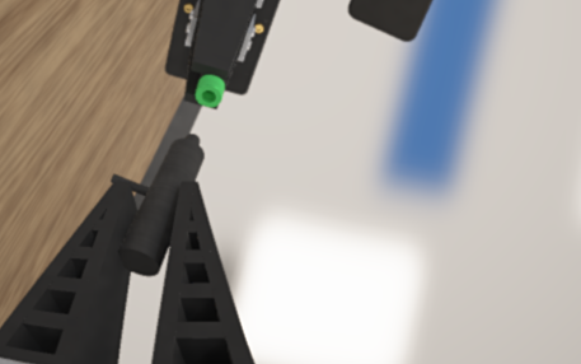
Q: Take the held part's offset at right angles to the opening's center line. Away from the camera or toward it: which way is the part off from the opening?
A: toward
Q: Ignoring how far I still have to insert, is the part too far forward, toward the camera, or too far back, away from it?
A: It's too far forward.
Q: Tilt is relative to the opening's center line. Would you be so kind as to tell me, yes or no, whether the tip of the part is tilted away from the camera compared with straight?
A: No
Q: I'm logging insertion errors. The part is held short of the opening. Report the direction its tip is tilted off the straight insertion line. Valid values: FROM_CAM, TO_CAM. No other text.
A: TO_CAM
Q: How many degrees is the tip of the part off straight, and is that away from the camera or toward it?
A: 3°, toward the camera
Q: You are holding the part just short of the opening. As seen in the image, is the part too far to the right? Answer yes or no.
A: No
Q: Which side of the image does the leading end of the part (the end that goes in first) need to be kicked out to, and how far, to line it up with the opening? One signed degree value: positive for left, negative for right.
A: 7°
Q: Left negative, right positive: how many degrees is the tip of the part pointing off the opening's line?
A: 7°
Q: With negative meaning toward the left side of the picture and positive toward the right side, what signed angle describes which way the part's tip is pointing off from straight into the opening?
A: +7°
